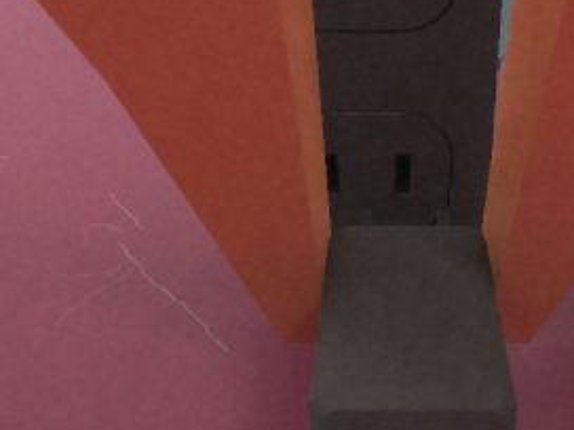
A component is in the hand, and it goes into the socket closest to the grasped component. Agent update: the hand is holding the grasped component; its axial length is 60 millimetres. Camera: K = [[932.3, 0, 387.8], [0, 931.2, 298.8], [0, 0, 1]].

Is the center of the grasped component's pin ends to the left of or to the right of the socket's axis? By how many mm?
6.6 mm right
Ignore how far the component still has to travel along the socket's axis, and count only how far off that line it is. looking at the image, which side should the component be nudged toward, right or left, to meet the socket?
left
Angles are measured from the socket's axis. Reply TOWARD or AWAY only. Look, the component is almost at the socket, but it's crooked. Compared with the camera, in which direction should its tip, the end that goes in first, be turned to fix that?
TOWARD
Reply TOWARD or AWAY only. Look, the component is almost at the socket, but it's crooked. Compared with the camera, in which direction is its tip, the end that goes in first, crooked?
AWAY
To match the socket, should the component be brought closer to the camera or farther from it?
Closer
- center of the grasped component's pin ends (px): [404, 225]
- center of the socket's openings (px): [366, 175]
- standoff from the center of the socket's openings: 8.4 mm
